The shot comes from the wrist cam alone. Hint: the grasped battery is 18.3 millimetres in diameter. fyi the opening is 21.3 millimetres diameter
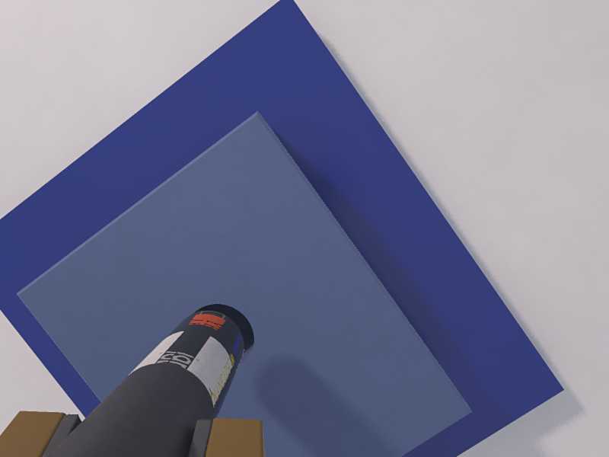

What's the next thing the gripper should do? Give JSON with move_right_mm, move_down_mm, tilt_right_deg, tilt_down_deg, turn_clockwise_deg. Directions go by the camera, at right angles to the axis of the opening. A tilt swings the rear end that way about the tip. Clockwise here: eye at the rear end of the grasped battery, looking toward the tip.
{"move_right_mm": -1.2, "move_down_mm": 4.3, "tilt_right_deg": 0, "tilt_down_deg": 1, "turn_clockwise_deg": 0}
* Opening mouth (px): (218, 339)
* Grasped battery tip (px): (208, 345)
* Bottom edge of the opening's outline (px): (219, 373)
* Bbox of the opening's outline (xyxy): [182, 304, 254, 373]
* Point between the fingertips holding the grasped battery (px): (148, 440)
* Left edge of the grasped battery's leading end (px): (173, 344)
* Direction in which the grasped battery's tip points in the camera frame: [0.04, -0.09, 0.99]
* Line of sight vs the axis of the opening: 25°
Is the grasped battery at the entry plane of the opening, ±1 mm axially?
No
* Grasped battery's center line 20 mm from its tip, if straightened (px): (184, 382)
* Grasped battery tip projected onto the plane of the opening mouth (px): (222, 324)
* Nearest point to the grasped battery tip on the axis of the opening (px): (204, 361)
